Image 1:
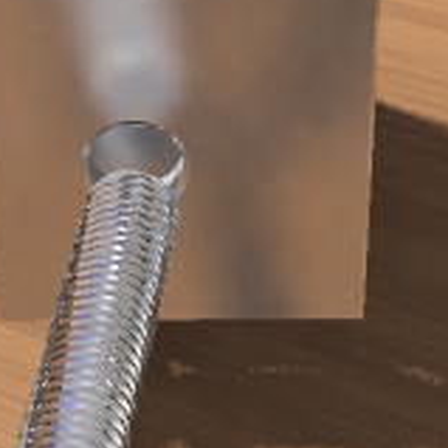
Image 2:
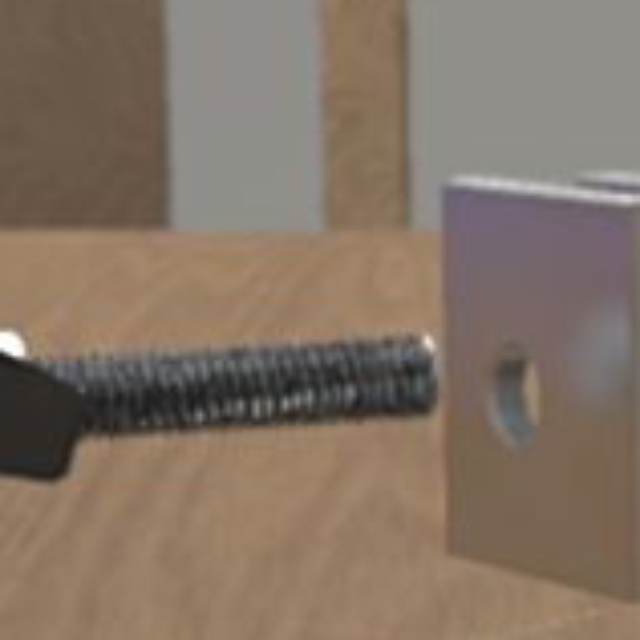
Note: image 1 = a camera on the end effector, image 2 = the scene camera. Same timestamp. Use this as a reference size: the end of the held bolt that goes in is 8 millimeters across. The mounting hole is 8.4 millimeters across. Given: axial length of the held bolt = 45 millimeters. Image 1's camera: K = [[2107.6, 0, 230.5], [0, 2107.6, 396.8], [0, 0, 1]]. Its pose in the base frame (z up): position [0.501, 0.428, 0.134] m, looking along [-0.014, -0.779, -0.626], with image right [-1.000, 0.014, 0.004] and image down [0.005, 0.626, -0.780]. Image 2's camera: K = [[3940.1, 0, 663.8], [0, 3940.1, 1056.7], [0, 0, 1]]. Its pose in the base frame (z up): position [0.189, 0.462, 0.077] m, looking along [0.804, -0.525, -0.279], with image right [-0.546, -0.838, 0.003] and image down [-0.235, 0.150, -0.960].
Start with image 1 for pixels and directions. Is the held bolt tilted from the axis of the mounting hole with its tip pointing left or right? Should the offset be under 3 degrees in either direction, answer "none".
right
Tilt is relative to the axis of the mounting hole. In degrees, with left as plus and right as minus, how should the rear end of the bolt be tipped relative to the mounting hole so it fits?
-7°
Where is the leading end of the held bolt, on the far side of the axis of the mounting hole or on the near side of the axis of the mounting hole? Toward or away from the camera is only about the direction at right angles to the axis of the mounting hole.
near side
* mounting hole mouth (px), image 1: (134, 168)
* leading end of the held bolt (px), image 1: (133, 207)
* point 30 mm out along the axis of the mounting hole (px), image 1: (125, 382)
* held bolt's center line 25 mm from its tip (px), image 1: (85, 396)
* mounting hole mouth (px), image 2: (512, 394)
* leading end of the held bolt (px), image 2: (424, 376)
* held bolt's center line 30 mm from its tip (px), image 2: (112, 396)
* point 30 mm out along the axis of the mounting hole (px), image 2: (223, 415)
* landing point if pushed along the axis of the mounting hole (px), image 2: (512, 370)
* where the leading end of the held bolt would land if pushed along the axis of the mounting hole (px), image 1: (136, 146)
